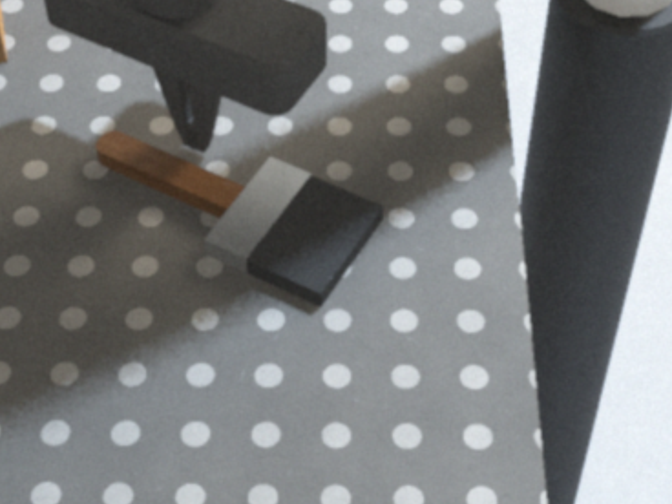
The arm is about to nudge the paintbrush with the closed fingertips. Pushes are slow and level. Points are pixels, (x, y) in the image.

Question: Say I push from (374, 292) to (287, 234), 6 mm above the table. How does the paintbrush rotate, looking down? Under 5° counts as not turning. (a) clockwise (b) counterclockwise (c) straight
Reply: c

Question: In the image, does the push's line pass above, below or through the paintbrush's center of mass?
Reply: Through it

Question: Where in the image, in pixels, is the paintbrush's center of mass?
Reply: (254, 211)

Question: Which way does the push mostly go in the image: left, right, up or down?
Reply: left
